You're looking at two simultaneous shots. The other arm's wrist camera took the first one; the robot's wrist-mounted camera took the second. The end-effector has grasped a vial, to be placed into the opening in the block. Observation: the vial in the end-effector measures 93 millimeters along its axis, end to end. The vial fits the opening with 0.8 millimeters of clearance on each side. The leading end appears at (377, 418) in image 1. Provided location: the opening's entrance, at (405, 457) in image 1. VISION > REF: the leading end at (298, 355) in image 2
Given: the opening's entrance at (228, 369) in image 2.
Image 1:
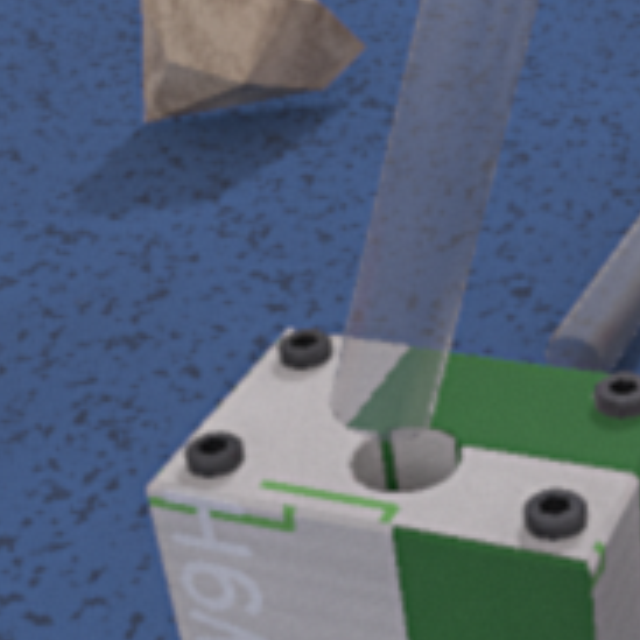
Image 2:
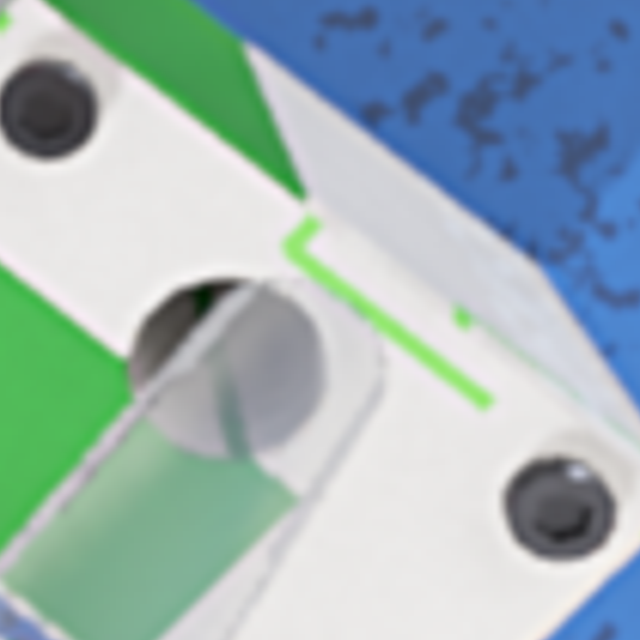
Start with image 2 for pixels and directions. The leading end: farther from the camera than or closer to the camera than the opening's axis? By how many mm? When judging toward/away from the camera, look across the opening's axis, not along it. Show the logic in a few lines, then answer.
Image 2: leading end at (298, 355), opening at (228, 369)
Image 1: leading end at (377, 418), opening at (405, 457)
Let g be the gap along the axis, d the offset away from image 2's camera, and s the offset to the right in image 2
s ≈ 4.0 mm
In image 2 it looks 0.0 mm out along the axis: 0.36 g + 0.93 d - 0.04 s = 0.0
In image 1 it looks 4.2 mm out along the axis: 0.82 g + 0.51 d - 0.26 s = 4.2
Solving: g = 8.3 mm, d = -3.0 mm
=> Closer, 3.0 mm

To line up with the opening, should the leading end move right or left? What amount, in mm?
Left, 4.0 mm

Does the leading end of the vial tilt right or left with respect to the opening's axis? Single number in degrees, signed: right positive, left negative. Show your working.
Leading end at (298, 355)
30 mm back along its center line: (130, 583)
If it were straight, that would be at (377, 591)
The difference has a component of 237.1 px left
At about 22.77 px/mm, that's 237.1 / 22.77 = 10.4 mm
Its tail end leans asin(10.4 / 30) = 20° that way, so its leading end points right
=> +20

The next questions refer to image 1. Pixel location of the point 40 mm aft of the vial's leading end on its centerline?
(472, 32)

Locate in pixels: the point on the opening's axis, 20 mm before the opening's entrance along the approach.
(383, 292)

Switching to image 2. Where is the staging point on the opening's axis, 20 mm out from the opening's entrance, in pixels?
(261, 503)

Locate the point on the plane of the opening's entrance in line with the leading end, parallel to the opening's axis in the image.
(282, 307)

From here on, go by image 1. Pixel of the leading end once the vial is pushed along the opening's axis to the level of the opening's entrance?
(387, 486)

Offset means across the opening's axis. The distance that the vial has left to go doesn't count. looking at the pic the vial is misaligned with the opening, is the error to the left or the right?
to the left
